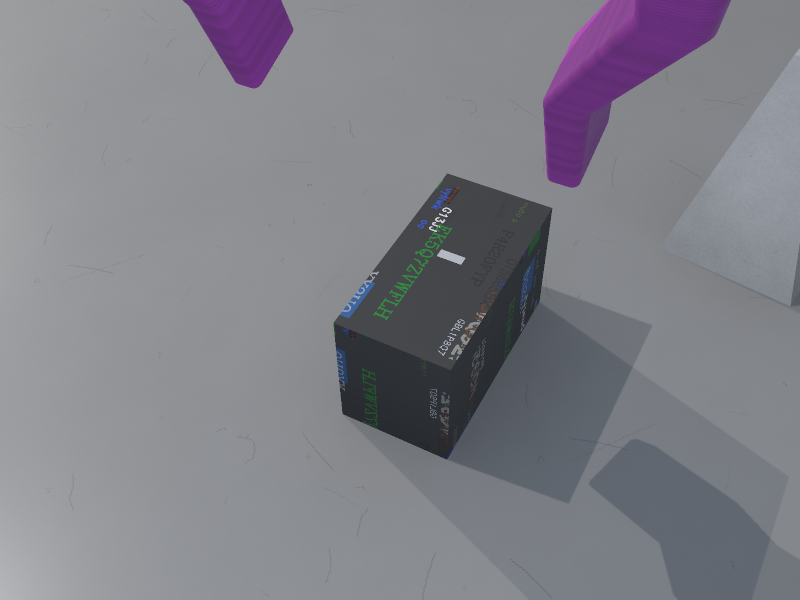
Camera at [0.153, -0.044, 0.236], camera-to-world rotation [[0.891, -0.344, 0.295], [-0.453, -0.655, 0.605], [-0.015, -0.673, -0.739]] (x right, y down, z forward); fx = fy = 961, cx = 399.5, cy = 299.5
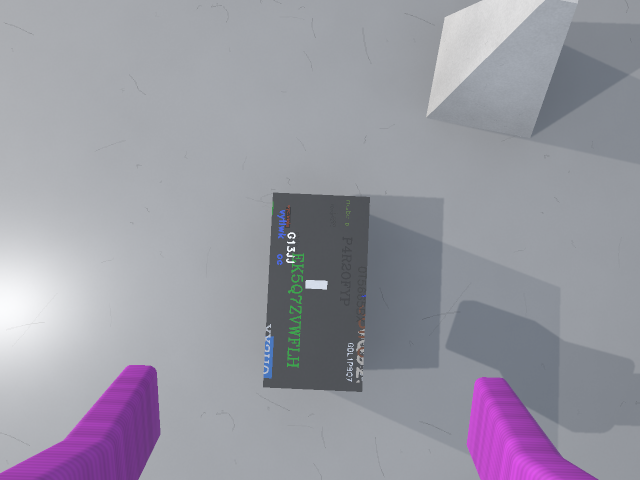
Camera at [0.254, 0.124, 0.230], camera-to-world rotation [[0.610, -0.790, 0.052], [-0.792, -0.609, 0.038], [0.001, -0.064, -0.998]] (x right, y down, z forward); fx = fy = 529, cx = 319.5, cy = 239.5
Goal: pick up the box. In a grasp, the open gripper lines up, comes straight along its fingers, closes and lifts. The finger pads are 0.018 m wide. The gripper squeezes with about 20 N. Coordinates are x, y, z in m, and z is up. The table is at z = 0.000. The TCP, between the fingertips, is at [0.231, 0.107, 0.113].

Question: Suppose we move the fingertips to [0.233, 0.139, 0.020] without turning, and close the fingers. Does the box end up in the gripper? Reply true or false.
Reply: false

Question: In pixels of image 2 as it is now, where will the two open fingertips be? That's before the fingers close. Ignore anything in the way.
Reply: [171, 291] and [343, 297]

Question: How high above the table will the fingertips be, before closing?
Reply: 0.020 m

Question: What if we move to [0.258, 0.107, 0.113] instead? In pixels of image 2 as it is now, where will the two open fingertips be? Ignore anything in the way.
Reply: [235, 304] and [543, 315]

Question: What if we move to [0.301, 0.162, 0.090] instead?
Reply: [189, 48] and [439, 57]

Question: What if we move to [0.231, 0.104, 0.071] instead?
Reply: [209, 374] and [437, 382]

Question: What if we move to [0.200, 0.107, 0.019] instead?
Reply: [183, 407] and [355, 413]

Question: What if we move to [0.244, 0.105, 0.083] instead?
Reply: [228, 341] and [474, 350]

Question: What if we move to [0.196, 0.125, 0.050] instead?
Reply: [109, 406] and [312, 413]
